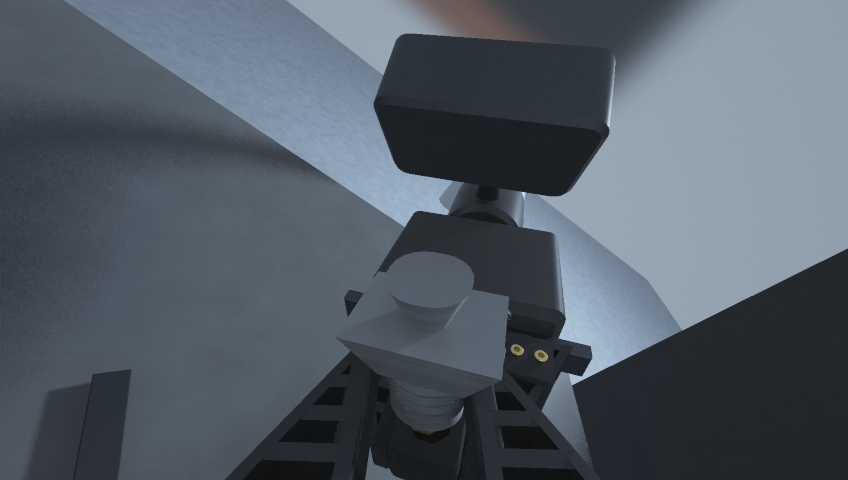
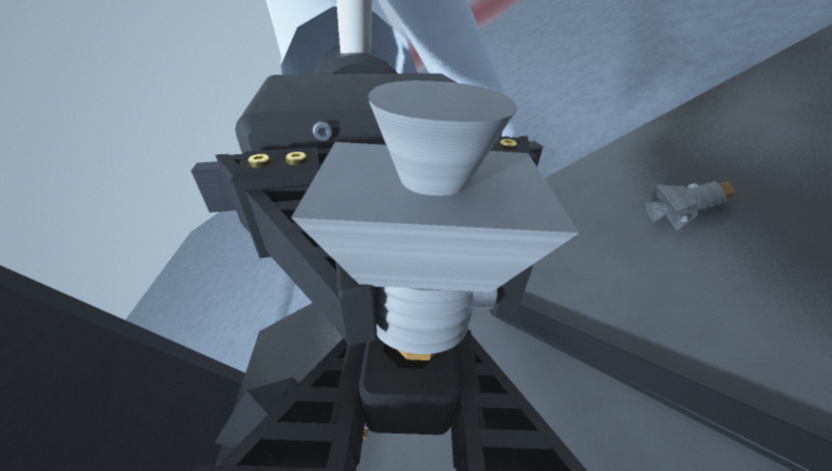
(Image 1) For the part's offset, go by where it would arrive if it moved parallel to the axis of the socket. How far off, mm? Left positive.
1.4 mm
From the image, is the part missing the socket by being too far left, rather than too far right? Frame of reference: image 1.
Yes
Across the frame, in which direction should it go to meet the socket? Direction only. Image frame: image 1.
right
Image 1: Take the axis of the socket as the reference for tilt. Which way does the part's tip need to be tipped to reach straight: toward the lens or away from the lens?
Away from the lens, by 2°.
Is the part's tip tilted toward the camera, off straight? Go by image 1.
Yes.
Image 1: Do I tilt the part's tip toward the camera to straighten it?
No.
